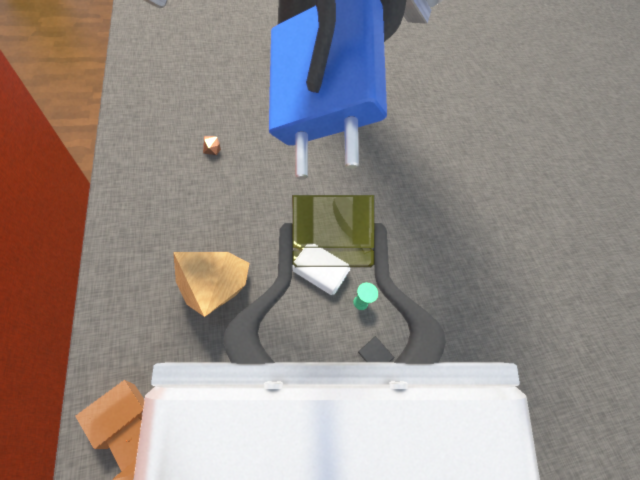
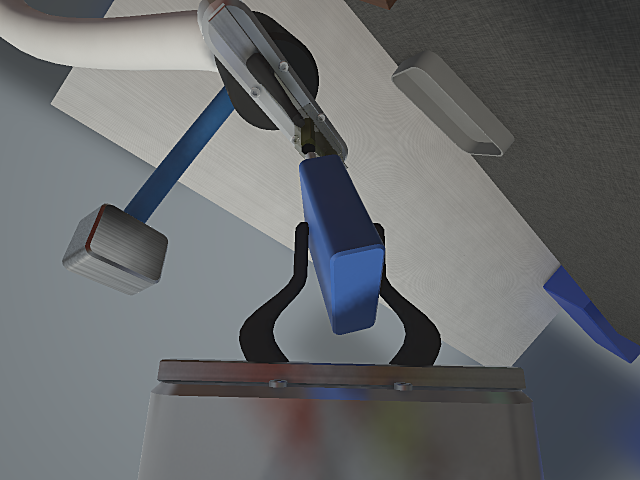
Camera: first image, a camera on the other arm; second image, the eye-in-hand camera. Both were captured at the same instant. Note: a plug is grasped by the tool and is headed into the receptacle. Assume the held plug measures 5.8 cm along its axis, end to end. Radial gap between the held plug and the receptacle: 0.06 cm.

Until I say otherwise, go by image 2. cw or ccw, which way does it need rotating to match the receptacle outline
ccw

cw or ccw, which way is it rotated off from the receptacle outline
cw

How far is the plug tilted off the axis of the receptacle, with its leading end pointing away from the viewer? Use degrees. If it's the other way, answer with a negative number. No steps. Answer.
6.9

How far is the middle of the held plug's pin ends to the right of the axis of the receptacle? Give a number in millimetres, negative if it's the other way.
-4.0

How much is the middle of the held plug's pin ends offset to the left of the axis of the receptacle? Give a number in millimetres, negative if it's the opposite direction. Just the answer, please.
4.0

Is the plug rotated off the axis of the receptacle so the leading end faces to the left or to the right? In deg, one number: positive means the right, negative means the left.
-11.1

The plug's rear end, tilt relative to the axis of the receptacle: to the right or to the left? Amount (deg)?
11.1° right

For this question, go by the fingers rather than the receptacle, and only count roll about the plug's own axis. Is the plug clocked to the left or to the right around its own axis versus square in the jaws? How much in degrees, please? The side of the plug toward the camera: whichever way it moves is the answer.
2.7° left
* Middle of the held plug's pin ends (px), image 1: [325, 172]
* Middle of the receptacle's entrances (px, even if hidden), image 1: [333, 195]
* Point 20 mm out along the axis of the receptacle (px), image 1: [333, 135]
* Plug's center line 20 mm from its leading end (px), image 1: [325, 116]
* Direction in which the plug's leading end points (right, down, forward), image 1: [0.00, 0.98, -0.18]
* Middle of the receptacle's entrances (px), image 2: [321, 165]
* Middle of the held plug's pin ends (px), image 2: [312, 177]
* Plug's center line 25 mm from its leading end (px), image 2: [327, 219]
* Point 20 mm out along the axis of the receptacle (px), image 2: [323, 201]
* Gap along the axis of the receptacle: 7.4 mm
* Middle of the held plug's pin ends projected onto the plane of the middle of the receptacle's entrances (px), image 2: [311, 164]
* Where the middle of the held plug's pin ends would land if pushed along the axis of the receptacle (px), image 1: [325, 195]

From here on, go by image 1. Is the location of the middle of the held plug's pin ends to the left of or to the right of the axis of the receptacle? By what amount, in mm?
2.4 mm left

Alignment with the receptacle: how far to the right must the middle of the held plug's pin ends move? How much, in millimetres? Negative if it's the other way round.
2.4

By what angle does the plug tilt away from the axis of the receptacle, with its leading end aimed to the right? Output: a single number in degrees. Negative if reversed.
0.6

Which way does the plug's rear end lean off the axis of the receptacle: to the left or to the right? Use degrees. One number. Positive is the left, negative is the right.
0.6
